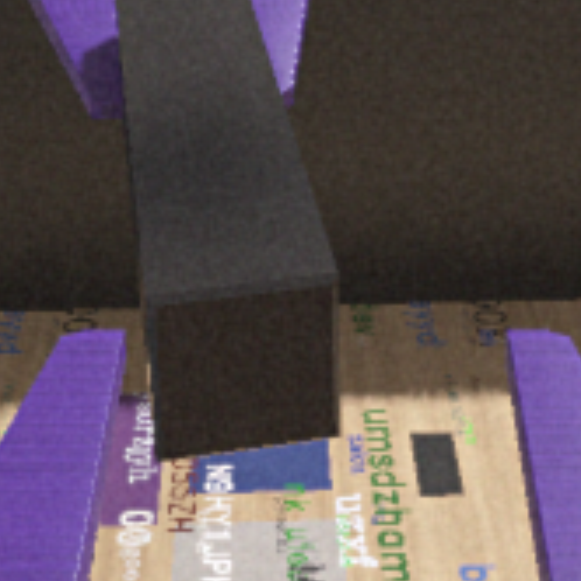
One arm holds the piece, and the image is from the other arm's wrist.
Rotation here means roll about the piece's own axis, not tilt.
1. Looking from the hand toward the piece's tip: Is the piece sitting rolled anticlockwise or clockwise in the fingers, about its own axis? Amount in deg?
2° clockwise

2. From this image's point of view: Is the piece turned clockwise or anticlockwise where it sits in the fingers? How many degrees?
2° anticlockwise

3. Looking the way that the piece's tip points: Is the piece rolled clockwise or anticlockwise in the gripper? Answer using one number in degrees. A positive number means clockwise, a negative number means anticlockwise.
2

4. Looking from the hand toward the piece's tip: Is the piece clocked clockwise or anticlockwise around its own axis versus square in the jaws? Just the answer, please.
Clockwise
